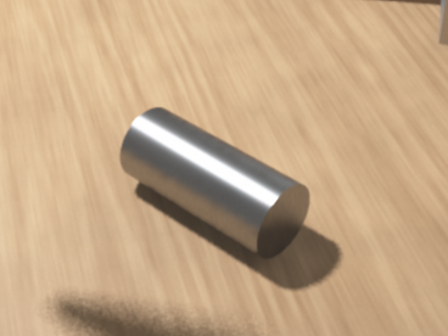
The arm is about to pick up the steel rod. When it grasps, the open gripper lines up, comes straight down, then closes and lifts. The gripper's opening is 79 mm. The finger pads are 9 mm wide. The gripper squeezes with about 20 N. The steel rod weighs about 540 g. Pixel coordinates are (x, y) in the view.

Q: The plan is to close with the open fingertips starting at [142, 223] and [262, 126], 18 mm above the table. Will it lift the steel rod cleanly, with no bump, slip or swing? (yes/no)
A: yes
